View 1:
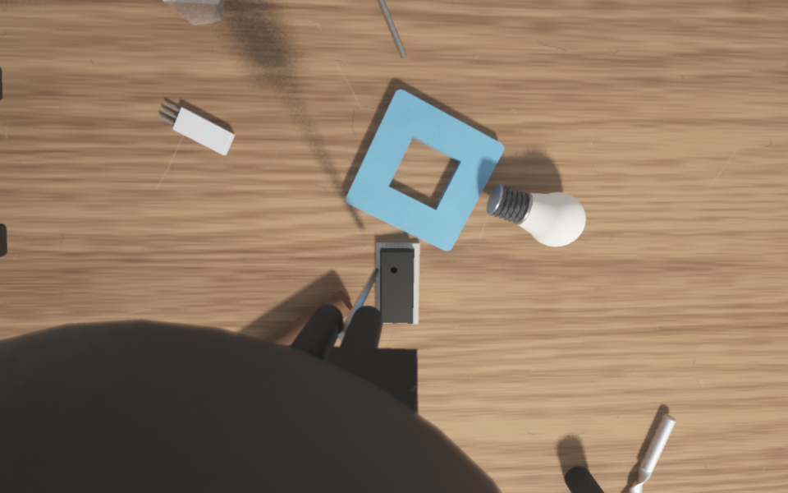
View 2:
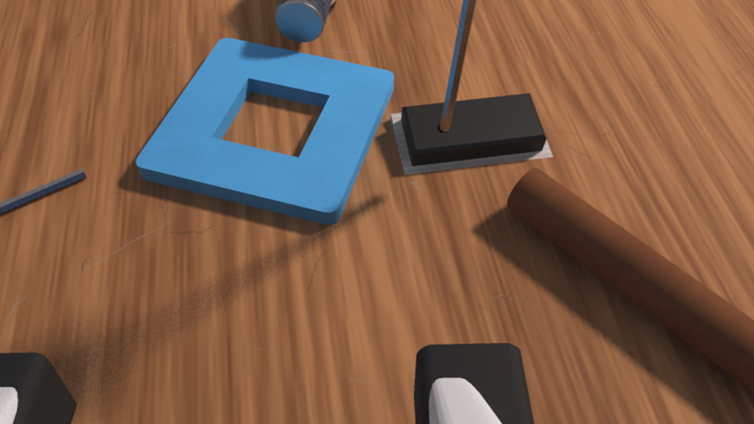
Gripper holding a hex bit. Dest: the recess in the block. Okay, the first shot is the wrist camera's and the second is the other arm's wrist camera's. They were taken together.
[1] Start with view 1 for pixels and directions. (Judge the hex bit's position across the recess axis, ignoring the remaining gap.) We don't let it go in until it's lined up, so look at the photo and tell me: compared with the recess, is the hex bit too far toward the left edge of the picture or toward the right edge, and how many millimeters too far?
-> Toward the left edge, 8.7 mm

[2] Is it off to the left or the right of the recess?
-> left

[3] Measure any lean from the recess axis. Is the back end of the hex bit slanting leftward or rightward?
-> It slants leftward.

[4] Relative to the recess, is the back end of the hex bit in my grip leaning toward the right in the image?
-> No

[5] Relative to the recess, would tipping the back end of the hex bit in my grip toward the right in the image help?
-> Yes
